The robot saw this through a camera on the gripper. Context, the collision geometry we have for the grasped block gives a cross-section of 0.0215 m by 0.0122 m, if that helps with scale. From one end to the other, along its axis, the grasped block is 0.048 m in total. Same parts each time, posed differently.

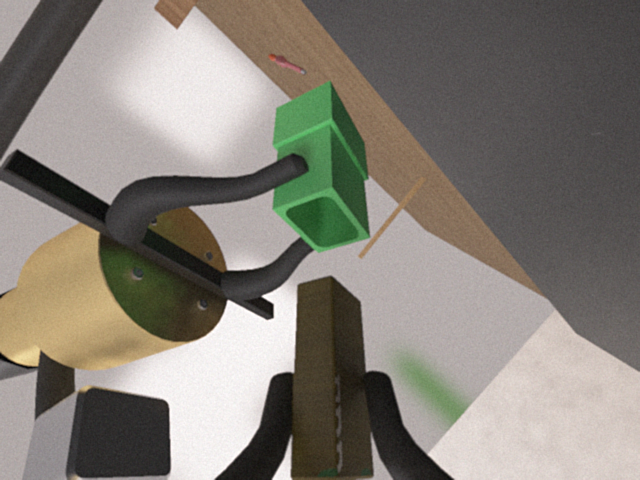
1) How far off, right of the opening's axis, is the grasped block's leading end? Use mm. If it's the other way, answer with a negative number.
+1.6
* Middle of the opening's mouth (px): (324, 224)
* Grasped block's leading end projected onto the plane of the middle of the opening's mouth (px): (328, 227)
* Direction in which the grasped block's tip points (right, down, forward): [-0.01, -0.83, 0.55]

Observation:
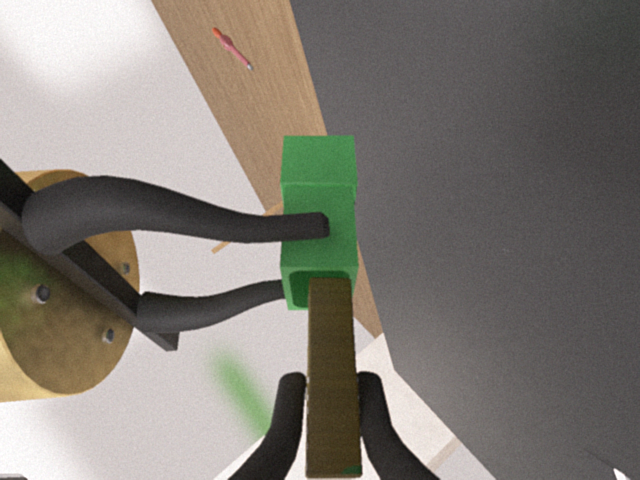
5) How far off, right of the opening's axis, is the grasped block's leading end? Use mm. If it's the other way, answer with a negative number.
+2.8
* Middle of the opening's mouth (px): (319, 291)
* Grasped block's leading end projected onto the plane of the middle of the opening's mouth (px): (328, 291)
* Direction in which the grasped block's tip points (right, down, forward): [0.00, -0.82, 0.58]
